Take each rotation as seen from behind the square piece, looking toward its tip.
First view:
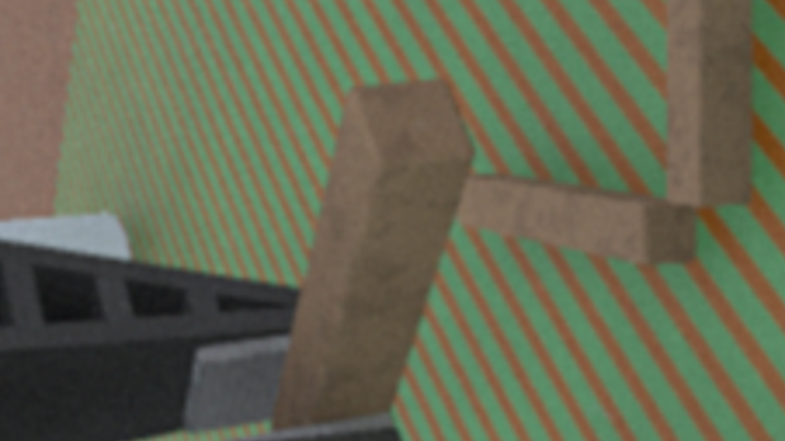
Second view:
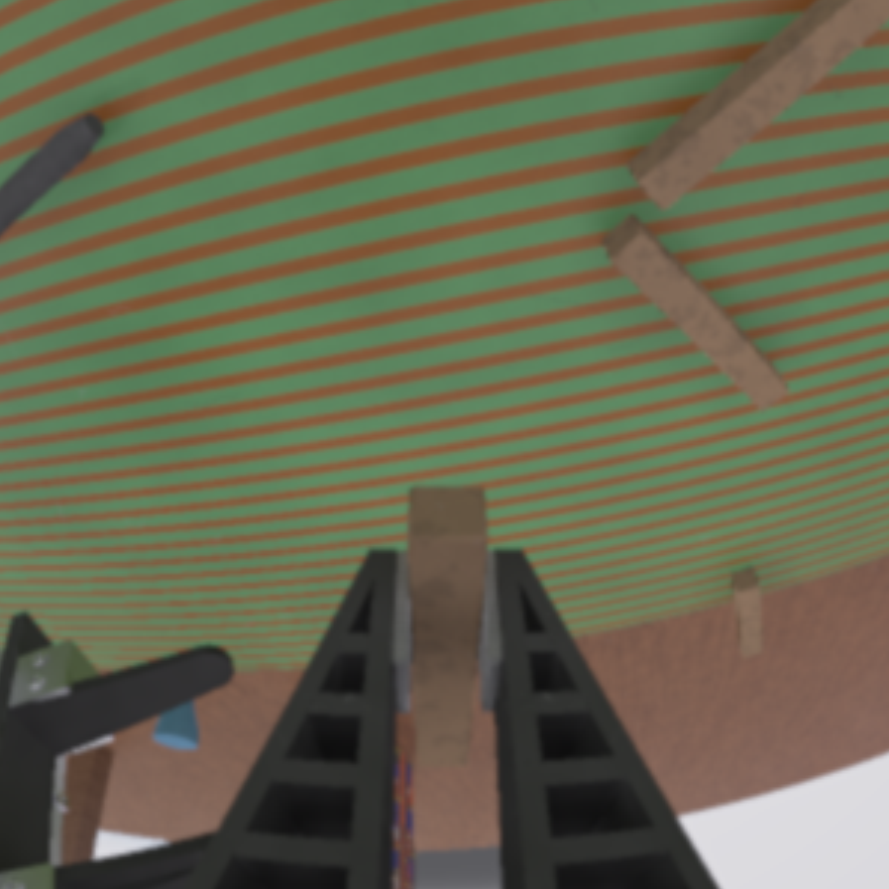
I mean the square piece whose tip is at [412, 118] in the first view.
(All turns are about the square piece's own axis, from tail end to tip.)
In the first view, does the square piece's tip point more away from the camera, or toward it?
Toward
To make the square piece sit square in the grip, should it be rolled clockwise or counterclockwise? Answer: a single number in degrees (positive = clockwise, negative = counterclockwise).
0.0
